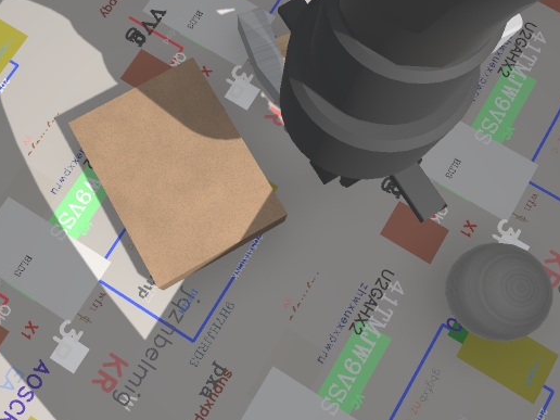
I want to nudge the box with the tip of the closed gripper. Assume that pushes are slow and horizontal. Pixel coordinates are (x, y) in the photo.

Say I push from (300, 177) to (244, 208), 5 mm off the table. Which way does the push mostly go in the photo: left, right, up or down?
left

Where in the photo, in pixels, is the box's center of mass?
(178, 173)

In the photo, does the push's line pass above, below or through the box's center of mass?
Below it

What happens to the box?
It slides, and turns clockwise by about 15° (seen from above).
